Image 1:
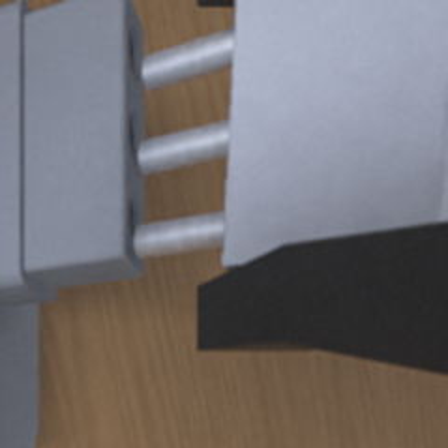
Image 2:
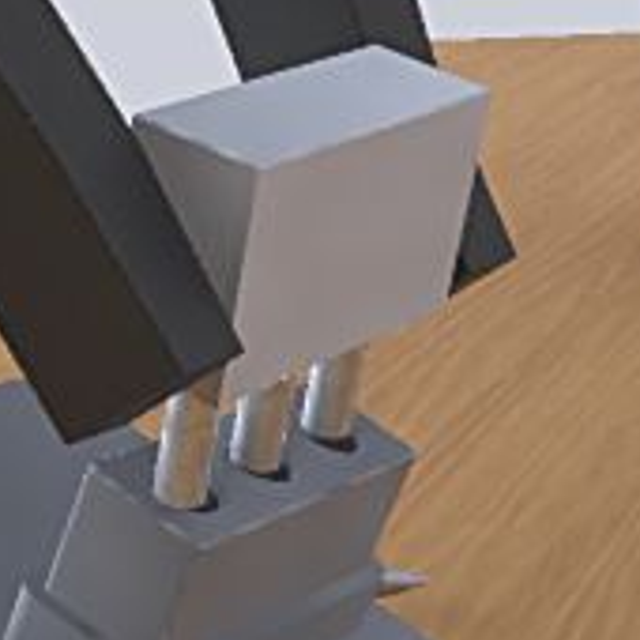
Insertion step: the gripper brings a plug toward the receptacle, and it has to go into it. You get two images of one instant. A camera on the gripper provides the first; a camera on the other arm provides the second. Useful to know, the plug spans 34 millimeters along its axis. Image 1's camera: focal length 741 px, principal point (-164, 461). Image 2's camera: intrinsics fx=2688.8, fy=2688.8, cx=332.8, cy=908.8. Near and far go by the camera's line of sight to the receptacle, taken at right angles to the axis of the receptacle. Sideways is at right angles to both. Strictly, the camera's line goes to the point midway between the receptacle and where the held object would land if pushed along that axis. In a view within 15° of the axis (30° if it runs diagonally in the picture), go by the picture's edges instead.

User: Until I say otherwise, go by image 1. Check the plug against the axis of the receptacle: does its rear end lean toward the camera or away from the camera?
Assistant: toward
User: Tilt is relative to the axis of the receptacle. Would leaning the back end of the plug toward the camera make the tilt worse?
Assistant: Yes
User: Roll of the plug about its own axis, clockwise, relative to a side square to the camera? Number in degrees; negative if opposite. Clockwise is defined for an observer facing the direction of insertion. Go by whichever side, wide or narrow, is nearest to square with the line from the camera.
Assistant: 21
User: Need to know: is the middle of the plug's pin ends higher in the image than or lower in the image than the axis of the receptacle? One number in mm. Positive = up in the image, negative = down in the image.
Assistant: -3
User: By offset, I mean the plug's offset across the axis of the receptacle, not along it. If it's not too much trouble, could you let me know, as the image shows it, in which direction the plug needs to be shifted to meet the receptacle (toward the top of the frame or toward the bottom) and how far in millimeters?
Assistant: Toward the top of the frame, 3 mm
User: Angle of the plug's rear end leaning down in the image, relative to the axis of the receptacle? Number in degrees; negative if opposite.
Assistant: -1
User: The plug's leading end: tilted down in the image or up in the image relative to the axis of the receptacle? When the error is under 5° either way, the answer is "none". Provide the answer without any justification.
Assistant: none
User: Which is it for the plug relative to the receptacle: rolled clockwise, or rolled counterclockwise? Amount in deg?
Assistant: 0°
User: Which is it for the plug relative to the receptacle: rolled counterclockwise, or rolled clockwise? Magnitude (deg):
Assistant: 0°
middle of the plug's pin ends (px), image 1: (144, 158)
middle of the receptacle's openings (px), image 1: (134, 136)
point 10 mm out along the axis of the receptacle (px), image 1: (212, 118)
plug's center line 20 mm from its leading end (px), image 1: (305, 120)
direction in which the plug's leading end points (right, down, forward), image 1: [-0.73, -0.05, 0.69]
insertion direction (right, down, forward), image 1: [-0.84, 0.00, 0.55]
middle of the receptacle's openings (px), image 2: (261, 457)
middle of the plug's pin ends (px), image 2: (255, 460)
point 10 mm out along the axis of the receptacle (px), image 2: (297, 367)
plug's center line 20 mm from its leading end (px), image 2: (292, 258)
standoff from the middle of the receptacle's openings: 1 mm
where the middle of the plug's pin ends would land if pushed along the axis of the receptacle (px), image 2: (251, 470)
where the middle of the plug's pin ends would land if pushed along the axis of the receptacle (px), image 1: (136, 159)
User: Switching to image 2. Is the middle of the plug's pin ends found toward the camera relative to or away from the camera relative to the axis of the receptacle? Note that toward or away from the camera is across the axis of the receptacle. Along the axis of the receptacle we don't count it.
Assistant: toward
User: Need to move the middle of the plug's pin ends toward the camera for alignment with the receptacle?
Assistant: no
